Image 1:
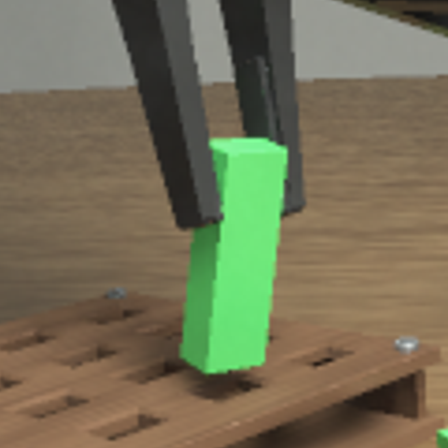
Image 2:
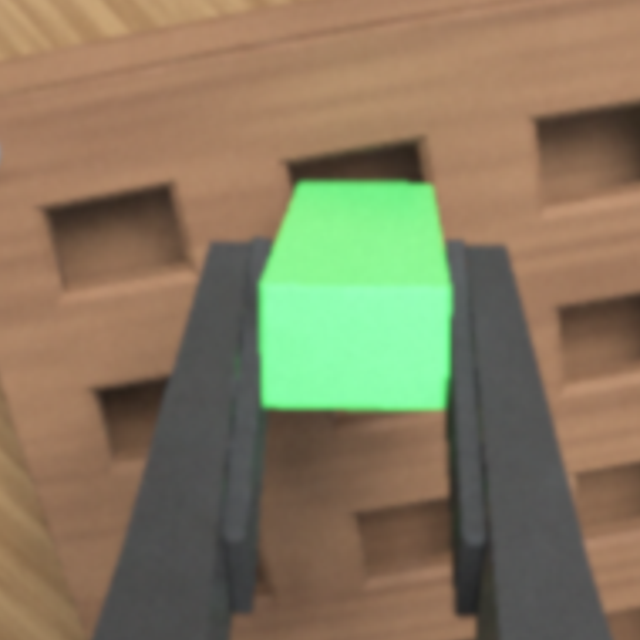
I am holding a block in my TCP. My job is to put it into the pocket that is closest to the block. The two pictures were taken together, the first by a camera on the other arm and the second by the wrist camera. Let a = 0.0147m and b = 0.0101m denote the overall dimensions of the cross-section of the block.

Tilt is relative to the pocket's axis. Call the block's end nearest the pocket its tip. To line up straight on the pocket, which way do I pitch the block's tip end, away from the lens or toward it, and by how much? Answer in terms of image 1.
Toward the lens, 6.5°
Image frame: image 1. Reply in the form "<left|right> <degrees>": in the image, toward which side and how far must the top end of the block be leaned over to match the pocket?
left 9.7
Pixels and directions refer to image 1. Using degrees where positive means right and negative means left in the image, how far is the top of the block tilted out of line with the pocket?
9.7°
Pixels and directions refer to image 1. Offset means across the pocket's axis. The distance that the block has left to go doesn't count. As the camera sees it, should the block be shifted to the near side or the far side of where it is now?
the near side
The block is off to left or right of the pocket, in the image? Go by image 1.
Left
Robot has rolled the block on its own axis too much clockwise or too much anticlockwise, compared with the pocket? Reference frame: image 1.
clockwise
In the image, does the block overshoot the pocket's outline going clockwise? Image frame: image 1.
Yes.
